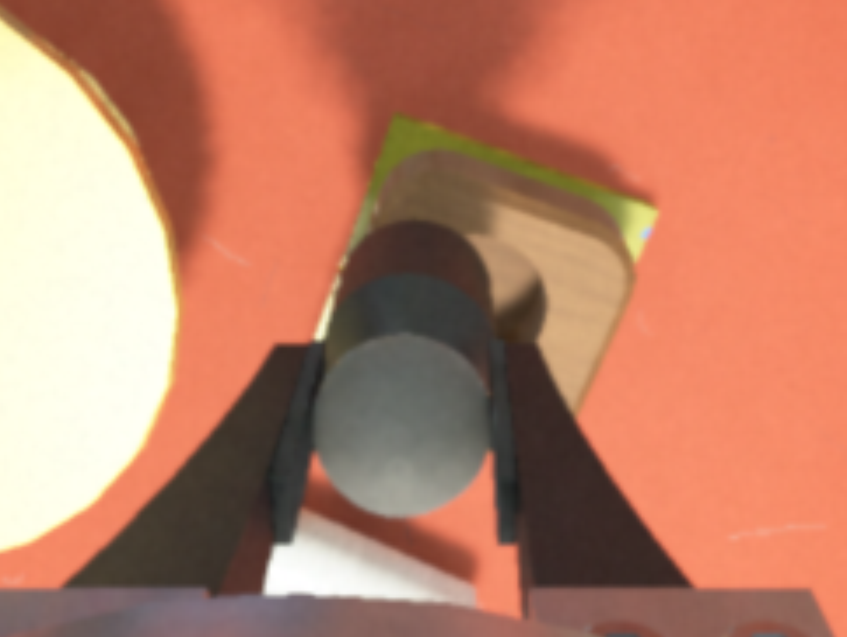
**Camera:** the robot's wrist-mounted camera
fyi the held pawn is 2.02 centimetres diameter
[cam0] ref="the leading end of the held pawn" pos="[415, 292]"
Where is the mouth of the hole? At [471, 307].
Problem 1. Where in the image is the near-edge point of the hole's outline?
[473, 234]
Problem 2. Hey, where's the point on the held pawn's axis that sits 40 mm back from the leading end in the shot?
[401, 438]
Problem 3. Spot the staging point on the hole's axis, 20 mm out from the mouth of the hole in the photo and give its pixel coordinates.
[474, 367]
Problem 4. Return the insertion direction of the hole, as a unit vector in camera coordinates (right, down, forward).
[0.00, -0.36, 0.93]
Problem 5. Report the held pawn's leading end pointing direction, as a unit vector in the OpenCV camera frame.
[0.00, -0.36, 0.93]
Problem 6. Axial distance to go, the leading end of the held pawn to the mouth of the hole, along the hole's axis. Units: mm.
8 mm
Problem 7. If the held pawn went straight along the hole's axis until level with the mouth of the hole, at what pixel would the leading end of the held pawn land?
[416, 271]
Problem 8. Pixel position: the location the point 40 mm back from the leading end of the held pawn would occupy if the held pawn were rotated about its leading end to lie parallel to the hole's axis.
[403, 438]
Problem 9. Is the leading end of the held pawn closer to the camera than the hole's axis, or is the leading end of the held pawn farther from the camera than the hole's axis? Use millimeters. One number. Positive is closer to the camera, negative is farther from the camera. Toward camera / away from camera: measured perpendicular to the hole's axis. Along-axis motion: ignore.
5
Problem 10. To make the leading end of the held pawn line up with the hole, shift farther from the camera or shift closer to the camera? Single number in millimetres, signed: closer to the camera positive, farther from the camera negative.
-5
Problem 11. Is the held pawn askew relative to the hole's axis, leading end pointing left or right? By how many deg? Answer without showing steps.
right, 0.3°
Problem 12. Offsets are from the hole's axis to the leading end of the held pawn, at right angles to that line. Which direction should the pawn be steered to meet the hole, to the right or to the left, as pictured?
It should be steered to the right.
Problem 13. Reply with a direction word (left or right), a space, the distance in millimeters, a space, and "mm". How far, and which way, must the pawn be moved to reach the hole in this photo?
right 8 mm
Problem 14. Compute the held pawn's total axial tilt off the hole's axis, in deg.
0.3°
